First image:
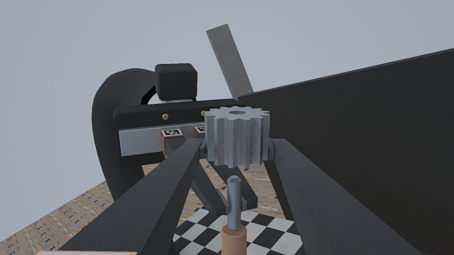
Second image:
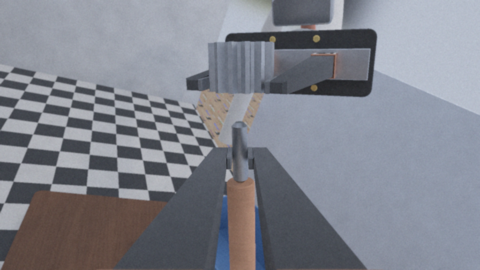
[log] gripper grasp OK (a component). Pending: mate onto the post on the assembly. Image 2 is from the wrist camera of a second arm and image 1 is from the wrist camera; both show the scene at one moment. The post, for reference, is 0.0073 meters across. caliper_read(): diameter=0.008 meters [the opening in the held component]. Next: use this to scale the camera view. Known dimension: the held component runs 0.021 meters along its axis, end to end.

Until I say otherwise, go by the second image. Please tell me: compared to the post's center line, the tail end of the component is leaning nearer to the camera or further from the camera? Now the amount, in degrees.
2° further
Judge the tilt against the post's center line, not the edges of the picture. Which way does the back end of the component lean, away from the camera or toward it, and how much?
Away from the camera, 2 degrees.
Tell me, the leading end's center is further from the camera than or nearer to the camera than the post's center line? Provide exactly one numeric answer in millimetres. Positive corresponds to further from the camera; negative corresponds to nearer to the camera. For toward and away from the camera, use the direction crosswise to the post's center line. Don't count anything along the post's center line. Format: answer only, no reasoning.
7.0
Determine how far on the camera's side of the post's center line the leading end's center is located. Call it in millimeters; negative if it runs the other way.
-7.0
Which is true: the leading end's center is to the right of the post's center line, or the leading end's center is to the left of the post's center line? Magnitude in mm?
1.3 mm right
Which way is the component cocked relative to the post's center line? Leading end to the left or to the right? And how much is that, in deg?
1° left
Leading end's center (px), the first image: (236, 155)
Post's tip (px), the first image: (234, 176)
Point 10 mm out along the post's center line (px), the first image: (234, 158)
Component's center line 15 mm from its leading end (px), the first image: (237, 125)
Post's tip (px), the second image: (239, 122)
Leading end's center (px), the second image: (241, 90)
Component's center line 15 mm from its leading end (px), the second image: (241, 57)
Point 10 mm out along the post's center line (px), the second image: (238, 100)
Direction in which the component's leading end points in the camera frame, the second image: [0.01, 0.97, 0.25]
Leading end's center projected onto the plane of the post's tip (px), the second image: (242, 118)
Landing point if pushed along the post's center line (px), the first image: (236, 182)
